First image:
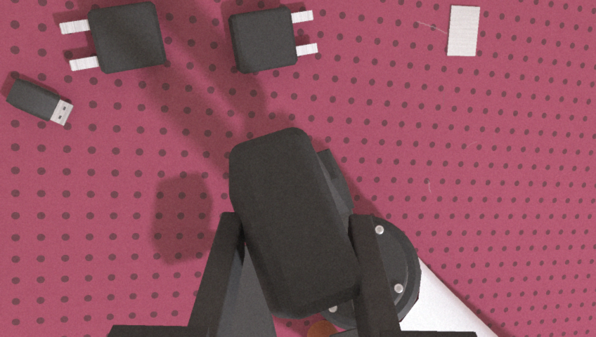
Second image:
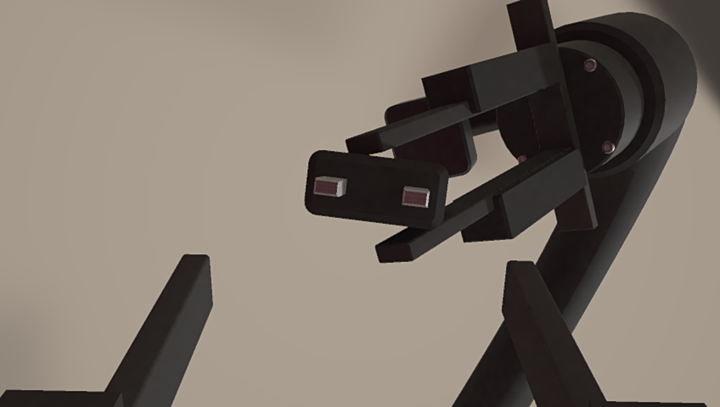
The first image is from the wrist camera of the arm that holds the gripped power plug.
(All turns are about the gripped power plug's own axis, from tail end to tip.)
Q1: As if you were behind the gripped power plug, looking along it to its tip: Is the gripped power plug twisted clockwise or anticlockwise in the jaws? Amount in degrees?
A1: 21.8° anticlockwise
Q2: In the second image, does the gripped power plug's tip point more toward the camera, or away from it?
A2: toward
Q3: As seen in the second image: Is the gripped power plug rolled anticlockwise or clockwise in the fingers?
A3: clockwise
